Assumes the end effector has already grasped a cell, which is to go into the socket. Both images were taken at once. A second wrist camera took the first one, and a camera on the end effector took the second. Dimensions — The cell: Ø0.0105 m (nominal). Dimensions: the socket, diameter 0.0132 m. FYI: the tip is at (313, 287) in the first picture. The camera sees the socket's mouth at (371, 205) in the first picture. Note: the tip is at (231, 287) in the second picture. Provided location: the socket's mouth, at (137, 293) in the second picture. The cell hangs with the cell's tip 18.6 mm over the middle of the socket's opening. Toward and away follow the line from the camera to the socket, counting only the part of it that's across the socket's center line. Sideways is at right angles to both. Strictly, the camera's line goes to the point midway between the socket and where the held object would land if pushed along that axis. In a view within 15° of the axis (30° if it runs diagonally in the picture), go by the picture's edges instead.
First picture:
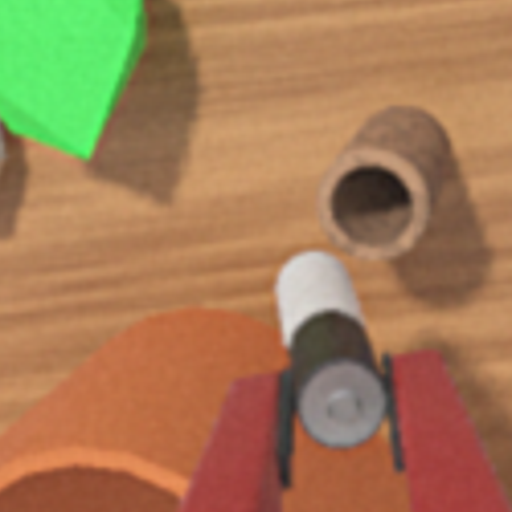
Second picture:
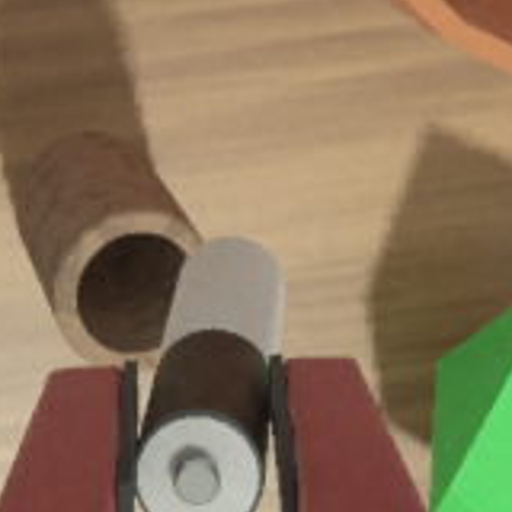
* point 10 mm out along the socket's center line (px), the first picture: (360, 224)
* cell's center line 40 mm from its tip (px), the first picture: (339, 391)
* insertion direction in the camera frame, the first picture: [0.15, -0.07, 0.99]
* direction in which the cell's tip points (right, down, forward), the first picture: [-0.13, -0.04, 0.99]
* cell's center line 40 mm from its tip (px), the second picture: (201, 455)
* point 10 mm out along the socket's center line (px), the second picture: (155, 325)
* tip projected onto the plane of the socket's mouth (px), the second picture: (192, 230)
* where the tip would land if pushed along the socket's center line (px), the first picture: (338, 247)
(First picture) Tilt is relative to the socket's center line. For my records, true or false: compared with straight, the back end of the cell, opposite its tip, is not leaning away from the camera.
True
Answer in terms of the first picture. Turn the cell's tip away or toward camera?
toward
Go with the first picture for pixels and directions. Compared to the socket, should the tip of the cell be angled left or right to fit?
Right.
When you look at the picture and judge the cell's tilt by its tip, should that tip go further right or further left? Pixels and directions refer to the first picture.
The tip should go further right.
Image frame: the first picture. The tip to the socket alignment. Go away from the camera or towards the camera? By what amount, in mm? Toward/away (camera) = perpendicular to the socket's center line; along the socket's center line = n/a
towards, 9 mm
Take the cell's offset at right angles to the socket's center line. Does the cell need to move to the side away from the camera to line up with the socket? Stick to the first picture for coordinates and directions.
No
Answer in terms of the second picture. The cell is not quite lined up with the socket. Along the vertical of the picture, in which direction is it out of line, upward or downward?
Upward
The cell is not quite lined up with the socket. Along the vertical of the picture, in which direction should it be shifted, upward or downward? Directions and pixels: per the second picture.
Downward
